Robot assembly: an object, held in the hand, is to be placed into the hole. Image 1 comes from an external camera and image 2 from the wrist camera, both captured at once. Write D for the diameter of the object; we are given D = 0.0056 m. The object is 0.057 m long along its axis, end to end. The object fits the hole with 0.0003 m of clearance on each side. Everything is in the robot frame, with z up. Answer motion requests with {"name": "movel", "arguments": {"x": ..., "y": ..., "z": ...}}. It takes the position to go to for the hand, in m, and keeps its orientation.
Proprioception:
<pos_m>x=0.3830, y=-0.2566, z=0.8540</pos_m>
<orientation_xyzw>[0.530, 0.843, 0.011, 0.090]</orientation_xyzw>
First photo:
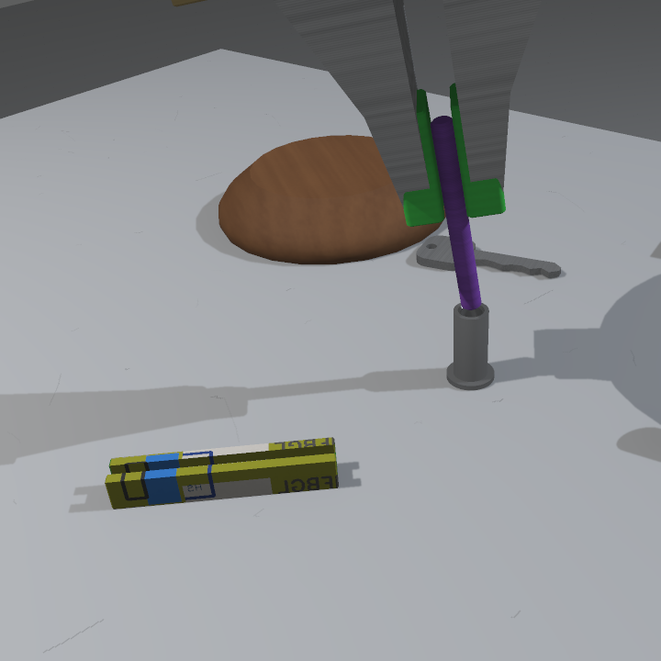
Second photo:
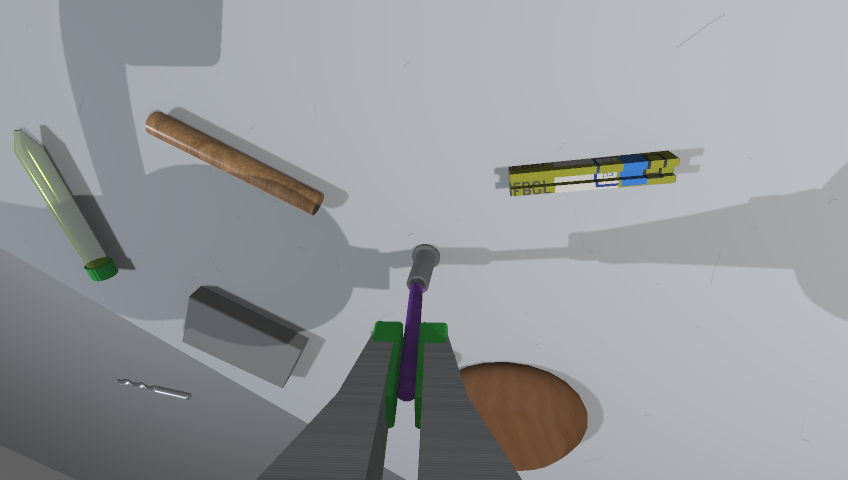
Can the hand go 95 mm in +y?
{"name": "movel", "arguments": {"x": 0.3830, "y": -0.1616, "z": 0.8540}}
